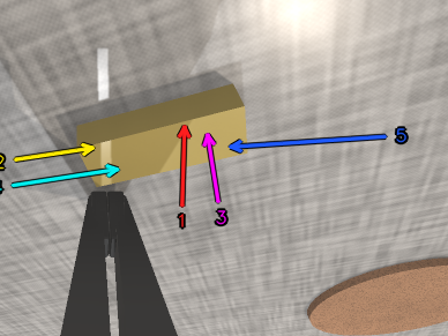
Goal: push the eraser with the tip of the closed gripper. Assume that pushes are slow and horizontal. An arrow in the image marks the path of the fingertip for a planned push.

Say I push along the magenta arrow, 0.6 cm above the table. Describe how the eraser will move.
It slides, and turns counterclockwise by about 25° (seen from above).
